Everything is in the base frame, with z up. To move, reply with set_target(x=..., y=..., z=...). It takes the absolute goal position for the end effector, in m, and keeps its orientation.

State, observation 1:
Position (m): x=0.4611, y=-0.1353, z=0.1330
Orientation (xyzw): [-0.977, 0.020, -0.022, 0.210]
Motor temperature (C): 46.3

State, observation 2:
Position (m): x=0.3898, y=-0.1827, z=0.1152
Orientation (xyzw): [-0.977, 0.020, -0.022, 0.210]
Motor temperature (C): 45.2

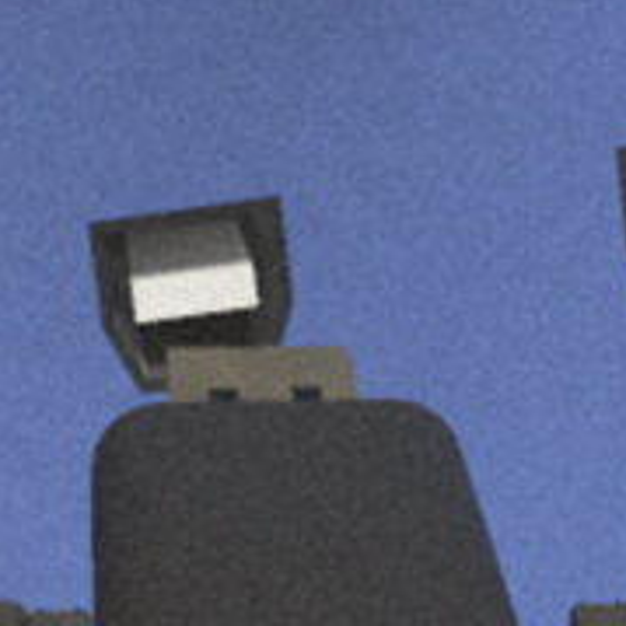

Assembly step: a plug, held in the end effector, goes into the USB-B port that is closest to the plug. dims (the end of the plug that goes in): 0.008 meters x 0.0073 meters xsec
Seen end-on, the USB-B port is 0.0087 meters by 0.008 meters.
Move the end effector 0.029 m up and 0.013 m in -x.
set_target(x=0.3768, y=-0.1827, z=0.1442)
